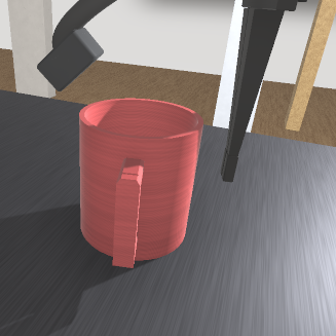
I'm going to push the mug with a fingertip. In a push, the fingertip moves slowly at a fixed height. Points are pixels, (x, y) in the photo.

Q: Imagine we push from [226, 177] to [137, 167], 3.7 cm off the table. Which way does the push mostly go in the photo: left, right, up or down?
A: left

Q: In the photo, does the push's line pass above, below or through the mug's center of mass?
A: Above it

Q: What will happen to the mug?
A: It slides, and turns counterclockwise by about 30° (seen from above).
